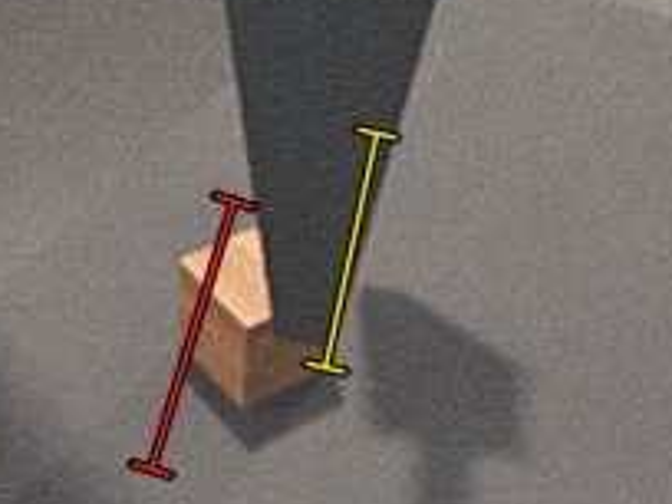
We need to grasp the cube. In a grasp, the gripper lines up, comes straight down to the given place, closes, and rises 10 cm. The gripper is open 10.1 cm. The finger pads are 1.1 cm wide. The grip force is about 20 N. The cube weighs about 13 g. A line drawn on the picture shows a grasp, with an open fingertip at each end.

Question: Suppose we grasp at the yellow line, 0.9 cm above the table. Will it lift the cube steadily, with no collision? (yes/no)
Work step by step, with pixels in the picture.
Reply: Open fingertips: [325, 367] and [376, 133]
Way in: clear.
The fingers overlap it by 1.9 cm from their tips.
They only catch its edge, so the first finger pushes it aside.
Answer: no
